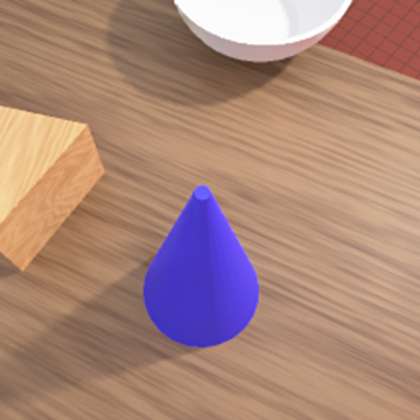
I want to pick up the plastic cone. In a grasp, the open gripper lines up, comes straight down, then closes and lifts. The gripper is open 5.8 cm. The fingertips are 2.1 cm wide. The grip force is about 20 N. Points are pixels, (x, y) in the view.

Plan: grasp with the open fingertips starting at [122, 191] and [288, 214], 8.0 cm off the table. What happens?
It's held firmly, and lifts cleanly.
